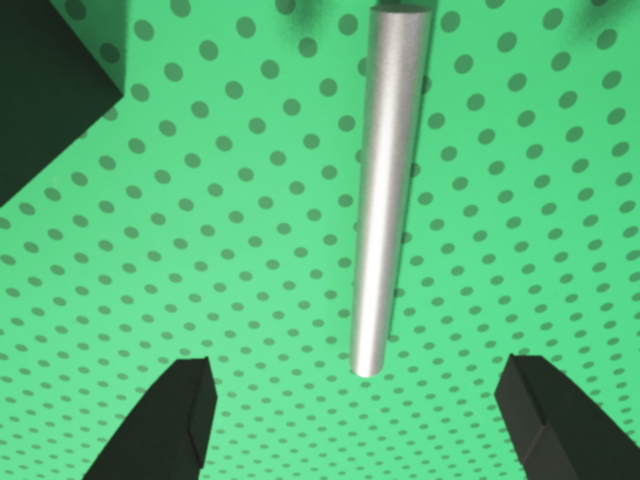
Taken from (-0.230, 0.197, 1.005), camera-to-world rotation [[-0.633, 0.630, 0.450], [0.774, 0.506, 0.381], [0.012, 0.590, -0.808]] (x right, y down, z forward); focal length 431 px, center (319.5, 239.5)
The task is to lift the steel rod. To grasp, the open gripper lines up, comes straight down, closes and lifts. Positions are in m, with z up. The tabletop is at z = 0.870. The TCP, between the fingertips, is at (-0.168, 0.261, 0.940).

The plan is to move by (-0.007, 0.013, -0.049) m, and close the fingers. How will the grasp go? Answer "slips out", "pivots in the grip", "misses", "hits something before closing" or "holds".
misses
